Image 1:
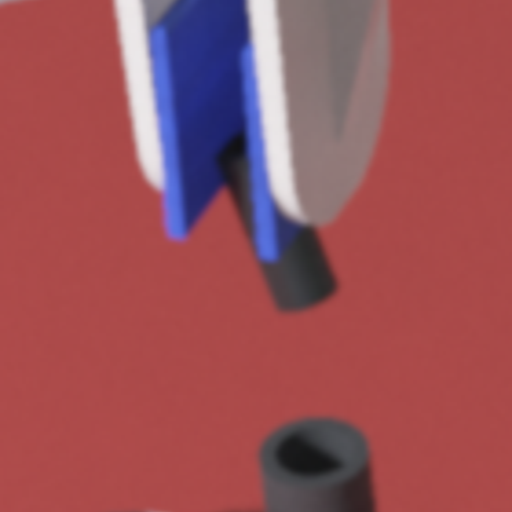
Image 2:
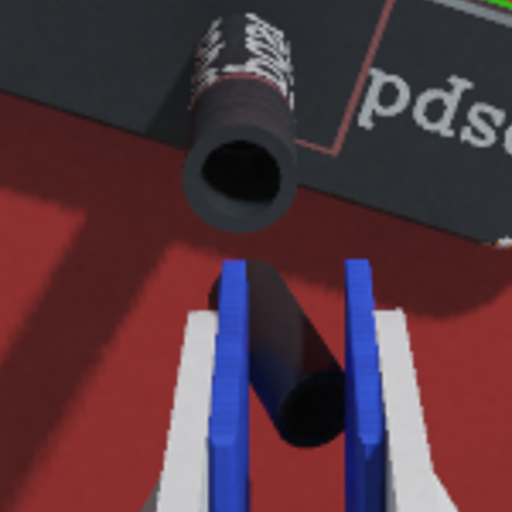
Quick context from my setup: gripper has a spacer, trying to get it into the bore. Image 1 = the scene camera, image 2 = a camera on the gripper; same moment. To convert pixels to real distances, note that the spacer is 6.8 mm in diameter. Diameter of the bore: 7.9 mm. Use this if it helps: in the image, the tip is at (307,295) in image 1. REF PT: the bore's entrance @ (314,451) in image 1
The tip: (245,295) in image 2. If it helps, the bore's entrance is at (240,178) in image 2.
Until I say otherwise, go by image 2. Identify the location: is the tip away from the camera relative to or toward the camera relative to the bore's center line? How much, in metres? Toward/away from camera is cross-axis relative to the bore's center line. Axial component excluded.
away, 0.004 m

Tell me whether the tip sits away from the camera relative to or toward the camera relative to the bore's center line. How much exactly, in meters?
away, 0.004 m

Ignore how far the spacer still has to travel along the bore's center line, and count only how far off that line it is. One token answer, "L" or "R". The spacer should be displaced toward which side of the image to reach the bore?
L

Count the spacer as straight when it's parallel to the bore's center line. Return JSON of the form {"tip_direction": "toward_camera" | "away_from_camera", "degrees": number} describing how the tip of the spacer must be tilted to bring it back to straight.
{"tip_direction": "away_from_camera", "degrees": 5}

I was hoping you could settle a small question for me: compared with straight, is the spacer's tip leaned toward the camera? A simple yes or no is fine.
Yes

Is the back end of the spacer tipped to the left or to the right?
right

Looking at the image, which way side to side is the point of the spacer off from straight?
Left

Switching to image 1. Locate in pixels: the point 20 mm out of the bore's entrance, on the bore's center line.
(294,293)

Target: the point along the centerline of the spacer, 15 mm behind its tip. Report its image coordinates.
(253,162)

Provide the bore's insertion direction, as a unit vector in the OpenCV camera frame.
[0.01, 0.69, 0.72]

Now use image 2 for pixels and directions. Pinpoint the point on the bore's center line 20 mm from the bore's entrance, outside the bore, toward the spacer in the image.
(237,272)

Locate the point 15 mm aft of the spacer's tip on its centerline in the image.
(306,394)

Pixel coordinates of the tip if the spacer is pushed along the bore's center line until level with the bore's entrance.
(246,213)

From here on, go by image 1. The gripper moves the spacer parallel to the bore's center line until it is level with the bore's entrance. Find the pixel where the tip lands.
(323,429)
